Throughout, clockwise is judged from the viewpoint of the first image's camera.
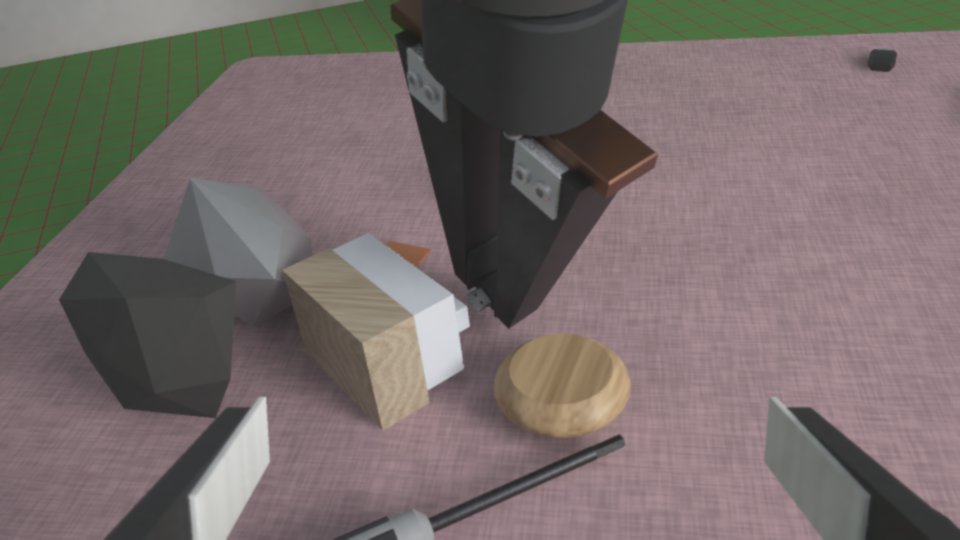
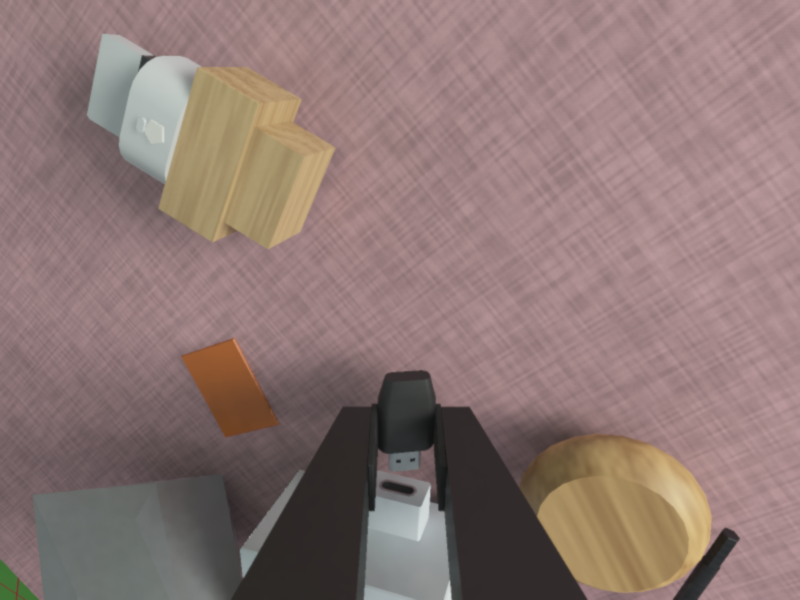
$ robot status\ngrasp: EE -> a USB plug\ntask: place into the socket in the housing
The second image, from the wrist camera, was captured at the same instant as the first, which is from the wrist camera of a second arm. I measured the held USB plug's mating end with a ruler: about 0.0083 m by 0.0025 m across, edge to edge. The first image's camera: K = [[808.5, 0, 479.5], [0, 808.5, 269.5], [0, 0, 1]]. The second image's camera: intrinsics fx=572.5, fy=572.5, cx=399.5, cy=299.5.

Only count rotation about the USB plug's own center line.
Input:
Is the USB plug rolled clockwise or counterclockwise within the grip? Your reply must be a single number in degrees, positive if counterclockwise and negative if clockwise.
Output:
-10.3
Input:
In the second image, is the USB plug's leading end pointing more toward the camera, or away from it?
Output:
away
